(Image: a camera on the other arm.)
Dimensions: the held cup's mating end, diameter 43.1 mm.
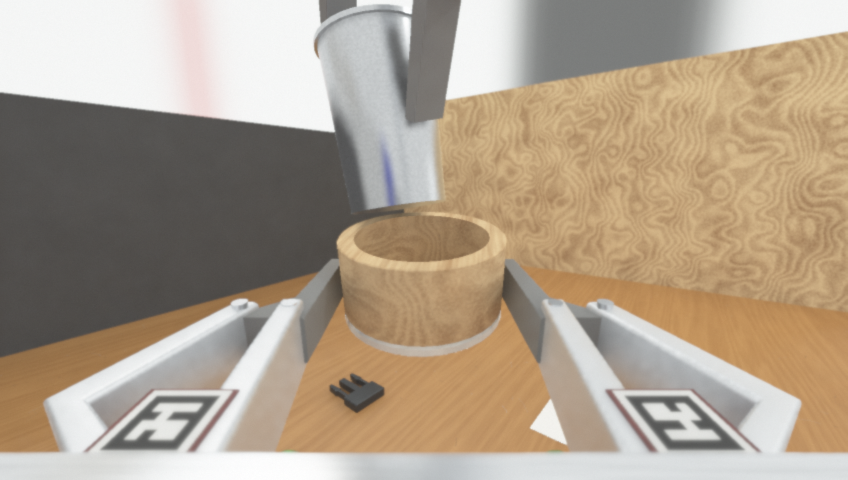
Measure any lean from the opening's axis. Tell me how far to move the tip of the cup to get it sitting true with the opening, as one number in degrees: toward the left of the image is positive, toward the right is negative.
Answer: 6.8°
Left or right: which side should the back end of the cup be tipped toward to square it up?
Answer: Right
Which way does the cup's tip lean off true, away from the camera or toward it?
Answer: Toward
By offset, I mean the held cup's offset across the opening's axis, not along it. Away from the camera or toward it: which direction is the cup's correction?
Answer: Toward the camera.
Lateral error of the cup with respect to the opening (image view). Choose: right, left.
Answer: Left
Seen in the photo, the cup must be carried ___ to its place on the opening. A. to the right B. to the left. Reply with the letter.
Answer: A
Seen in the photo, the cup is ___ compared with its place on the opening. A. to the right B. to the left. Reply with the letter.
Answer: B
